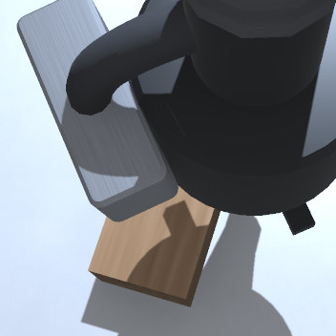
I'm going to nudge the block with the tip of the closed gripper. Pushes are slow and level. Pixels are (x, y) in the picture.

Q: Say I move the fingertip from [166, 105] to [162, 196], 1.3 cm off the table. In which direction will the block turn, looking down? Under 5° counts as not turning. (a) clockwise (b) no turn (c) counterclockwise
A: b
